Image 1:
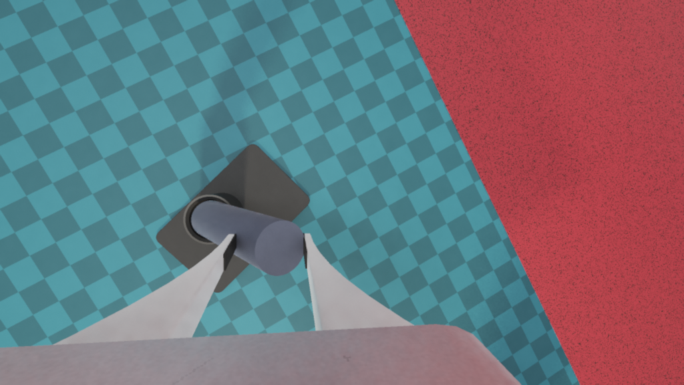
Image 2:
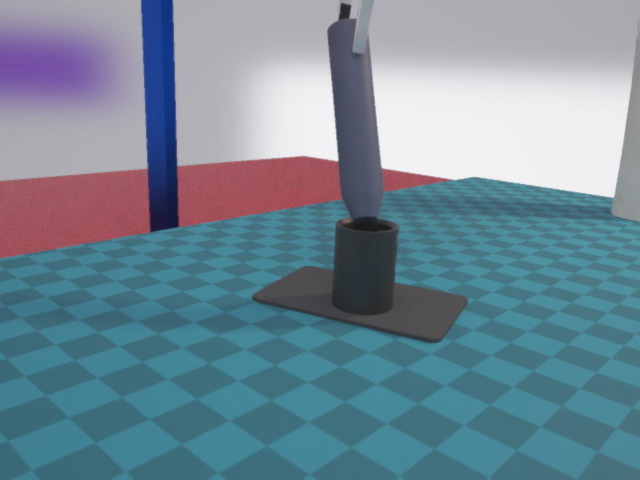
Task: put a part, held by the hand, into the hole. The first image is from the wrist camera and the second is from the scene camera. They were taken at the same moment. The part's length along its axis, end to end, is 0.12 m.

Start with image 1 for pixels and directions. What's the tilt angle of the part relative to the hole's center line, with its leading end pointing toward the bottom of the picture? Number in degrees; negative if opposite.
-3
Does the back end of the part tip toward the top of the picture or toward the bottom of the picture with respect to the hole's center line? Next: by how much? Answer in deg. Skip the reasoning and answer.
Down, 3 degrees
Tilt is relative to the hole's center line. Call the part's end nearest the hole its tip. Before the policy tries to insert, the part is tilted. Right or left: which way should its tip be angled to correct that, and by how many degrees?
Right, 28 degrees
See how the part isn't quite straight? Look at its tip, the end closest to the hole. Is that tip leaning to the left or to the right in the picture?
Left
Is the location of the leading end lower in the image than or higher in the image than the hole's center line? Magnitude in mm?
Higher, 3.0 mm
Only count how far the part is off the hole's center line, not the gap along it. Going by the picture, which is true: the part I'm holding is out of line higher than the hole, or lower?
higher
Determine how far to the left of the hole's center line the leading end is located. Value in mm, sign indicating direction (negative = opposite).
+2.9
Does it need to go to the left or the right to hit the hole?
right
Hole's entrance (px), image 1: (209, 219)
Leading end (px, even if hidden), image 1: (204, 216)
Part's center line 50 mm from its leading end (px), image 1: (227, 225)
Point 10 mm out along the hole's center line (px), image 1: (206, 221)
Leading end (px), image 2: (364, 219)
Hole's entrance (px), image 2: (367, 224)
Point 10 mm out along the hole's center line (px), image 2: (368, 207)
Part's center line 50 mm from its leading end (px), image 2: (357, 137)
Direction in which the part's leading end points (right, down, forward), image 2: [0.07, 0.97, -0.21]
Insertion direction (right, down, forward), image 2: [-0.04, 0.96, 0.27]
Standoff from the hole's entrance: 3.5 mm
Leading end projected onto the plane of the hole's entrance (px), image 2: (364, 225)
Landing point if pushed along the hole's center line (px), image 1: (205, 215)
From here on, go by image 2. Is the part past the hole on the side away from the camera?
No
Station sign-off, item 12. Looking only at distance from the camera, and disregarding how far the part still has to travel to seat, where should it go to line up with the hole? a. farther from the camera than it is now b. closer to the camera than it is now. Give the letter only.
a
